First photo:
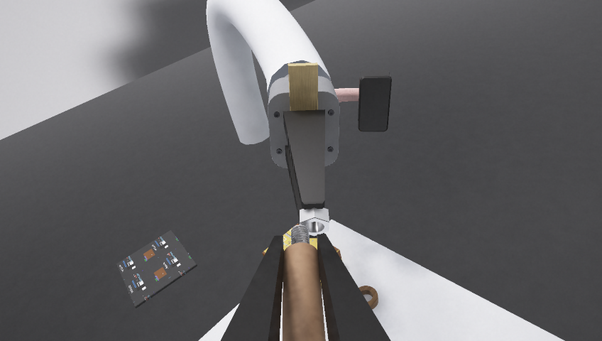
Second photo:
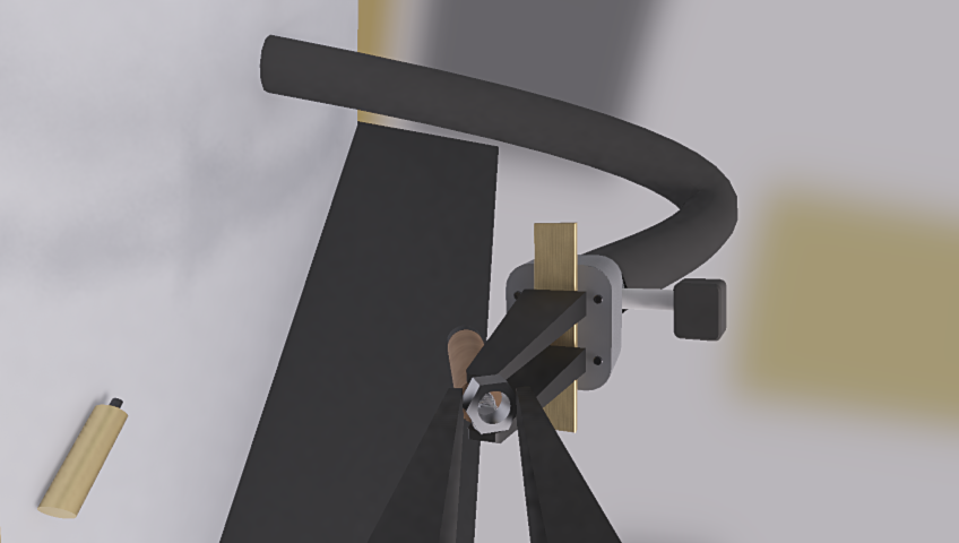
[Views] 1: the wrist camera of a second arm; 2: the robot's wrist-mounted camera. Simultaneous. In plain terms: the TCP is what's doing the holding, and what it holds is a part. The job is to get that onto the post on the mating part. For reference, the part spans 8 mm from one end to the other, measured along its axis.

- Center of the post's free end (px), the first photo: [299, 230]
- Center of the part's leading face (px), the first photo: [314, 227]
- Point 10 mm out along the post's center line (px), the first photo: [299, 217]
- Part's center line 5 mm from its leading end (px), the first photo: [314, 219]
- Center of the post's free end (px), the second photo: [485, 419]
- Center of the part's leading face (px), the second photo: [486, 398]
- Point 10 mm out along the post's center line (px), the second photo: [489, 432]
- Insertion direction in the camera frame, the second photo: [-0.10, -0.15, 0.98]
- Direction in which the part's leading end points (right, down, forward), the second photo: [-0.28, -0.12, 0.95]
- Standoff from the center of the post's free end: 2.0 mm
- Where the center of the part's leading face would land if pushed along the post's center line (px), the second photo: [485, 396]
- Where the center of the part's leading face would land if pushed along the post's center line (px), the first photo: [314, 229]
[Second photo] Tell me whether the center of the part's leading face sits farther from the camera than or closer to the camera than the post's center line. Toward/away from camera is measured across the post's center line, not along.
Closer
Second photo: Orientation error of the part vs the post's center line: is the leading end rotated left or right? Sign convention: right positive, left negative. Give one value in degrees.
-10
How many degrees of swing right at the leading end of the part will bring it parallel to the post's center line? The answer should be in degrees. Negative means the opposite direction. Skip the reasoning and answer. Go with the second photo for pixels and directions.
+10
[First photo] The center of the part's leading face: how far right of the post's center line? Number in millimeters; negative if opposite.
+8.1
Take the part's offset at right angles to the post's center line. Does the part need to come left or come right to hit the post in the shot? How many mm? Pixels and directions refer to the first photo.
Left, 8.1 mm
